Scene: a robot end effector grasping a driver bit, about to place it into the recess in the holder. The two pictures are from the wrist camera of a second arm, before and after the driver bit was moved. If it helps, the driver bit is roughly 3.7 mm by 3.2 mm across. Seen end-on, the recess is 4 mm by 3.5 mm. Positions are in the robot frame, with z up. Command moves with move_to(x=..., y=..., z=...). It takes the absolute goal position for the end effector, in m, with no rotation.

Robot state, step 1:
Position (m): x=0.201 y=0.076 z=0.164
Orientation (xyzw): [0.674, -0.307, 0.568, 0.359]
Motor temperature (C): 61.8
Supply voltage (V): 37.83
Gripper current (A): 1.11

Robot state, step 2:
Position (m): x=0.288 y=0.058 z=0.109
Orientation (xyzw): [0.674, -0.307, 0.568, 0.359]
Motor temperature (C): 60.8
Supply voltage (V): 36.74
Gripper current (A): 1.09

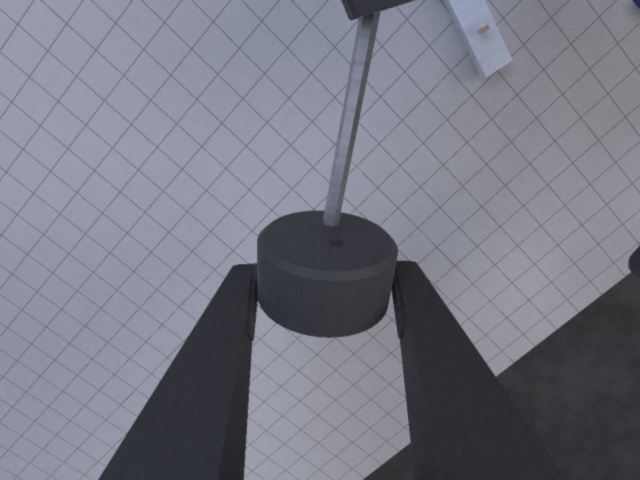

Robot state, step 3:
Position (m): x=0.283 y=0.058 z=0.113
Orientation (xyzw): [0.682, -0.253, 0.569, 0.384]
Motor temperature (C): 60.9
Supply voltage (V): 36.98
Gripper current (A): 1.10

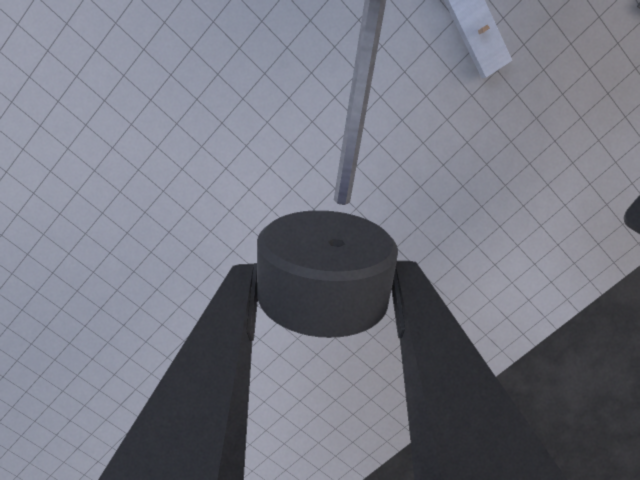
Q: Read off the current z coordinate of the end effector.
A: 0.113 m

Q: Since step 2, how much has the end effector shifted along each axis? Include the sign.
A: x=-0.005 y=0.000 z=0.004
